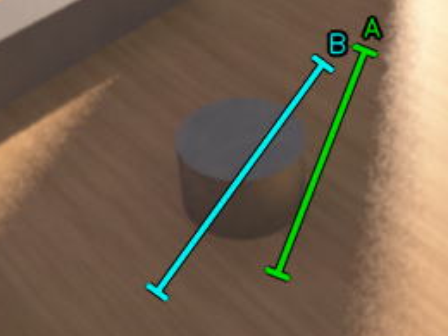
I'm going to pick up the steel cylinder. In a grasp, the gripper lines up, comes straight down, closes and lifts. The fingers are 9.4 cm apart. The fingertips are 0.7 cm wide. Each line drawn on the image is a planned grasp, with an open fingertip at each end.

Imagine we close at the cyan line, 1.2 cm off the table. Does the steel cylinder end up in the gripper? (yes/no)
yes
